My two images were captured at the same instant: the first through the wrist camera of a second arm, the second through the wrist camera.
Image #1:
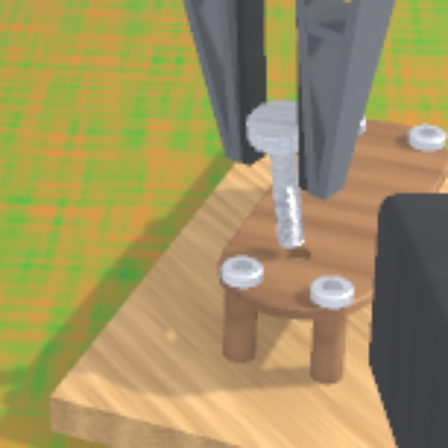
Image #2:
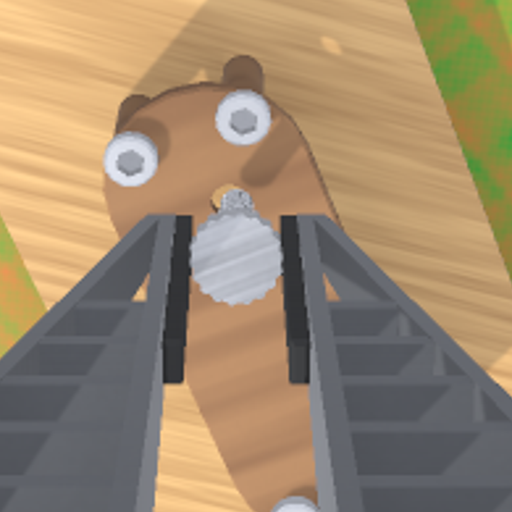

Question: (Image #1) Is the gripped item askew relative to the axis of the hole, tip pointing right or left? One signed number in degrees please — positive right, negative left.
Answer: 7
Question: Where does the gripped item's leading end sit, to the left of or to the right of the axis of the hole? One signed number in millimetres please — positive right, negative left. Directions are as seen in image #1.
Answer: -1.1
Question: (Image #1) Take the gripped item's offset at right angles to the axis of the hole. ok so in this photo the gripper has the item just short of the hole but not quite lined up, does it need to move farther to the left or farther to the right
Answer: farther to the right
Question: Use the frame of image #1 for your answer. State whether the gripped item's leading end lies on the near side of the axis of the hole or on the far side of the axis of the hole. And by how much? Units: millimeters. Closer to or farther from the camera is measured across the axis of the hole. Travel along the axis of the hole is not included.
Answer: 0.1 mm to the far side
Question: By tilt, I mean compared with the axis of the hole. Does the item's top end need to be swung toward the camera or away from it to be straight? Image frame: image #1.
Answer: The top end needs to be swung away from the camera.
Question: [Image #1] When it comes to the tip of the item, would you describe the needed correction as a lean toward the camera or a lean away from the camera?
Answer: Toward
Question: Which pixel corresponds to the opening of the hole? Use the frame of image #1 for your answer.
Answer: x=297, y=254
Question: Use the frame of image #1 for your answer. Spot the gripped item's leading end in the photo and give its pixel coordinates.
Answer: x=291, y=240
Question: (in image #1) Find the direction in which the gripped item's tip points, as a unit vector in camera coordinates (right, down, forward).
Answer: [0.14, 0.79, 0.59]
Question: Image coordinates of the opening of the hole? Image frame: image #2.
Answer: x=229, y=201
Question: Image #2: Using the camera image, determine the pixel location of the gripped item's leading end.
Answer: x=236, y=205
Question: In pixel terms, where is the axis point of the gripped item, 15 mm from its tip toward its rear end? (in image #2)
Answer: x=236, y=239
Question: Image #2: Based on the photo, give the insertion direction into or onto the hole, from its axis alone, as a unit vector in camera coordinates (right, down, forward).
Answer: [0.00, -0.34, 0.94]
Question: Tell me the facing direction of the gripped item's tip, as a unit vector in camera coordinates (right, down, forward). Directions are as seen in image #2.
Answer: [0.00, -0.16, 0.99]
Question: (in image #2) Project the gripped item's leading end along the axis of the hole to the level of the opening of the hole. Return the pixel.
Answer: x=236, y=197
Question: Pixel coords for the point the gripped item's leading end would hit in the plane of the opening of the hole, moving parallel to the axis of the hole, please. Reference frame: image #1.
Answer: x=290, y=253
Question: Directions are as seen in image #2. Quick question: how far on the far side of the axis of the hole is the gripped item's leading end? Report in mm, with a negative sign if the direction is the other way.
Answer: -0.6
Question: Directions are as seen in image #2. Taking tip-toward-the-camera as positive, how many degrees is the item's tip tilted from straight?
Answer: -11 degrees
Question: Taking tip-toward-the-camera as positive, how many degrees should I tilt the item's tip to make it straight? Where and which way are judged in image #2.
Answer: 11 degrees
